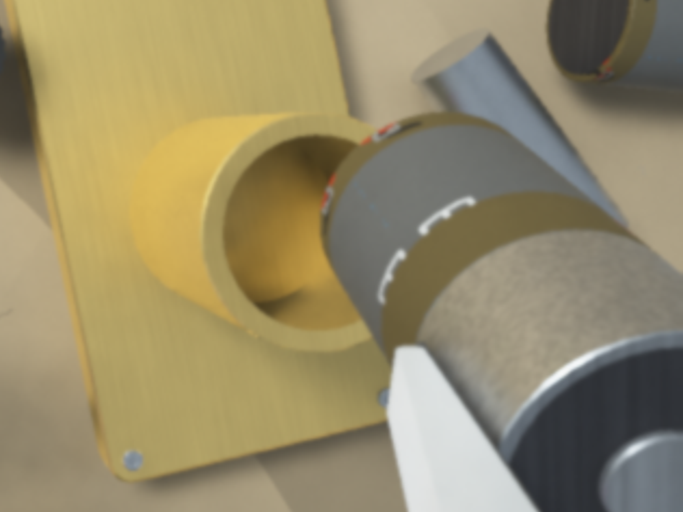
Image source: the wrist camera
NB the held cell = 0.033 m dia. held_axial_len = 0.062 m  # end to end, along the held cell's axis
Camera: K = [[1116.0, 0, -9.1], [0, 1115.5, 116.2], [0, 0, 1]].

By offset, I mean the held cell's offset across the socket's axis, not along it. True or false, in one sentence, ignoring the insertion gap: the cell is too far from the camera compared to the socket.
True, it is too far from the camera.

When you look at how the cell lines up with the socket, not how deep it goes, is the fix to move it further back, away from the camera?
No

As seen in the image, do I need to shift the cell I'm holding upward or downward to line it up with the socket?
downward

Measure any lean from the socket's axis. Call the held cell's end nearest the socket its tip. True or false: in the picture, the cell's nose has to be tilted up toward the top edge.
False
